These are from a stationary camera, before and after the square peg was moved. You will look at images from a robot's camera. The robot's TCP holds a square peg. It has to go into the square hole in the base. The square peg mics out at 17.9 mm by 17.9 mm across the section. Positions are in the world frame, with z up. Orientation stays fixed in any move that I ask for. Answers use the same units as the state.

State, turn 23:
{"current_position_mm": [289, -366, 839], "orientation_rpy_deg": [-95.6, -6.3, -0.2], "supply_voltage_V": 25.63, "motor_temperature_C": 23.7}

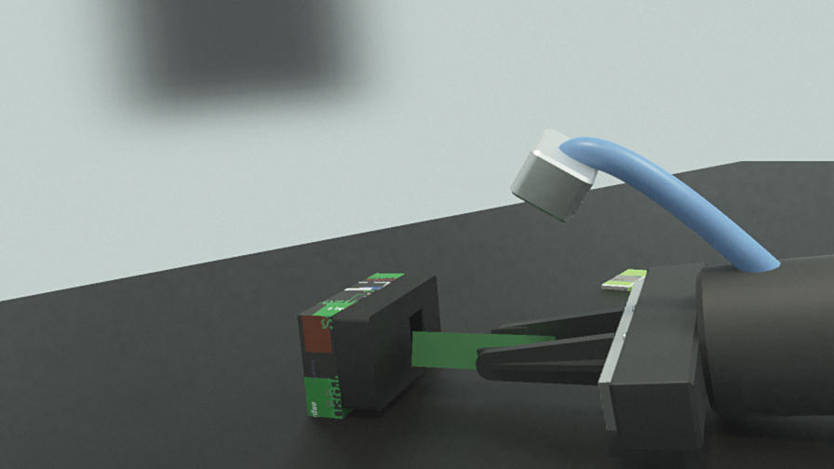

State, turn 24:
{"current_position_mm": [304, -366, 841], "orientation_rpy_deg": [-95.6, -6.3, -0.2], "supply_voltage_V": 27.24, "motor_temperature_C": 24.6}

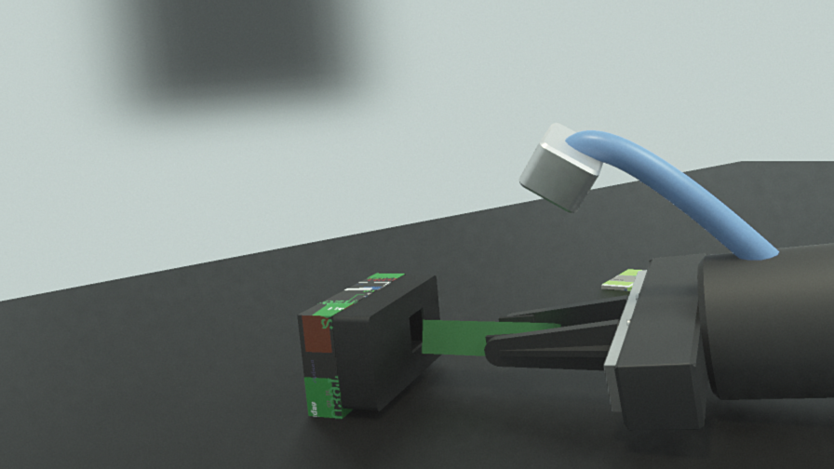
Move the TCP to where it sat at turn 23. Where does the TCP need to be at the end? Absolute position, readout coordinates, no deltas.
[289, -366, 839]
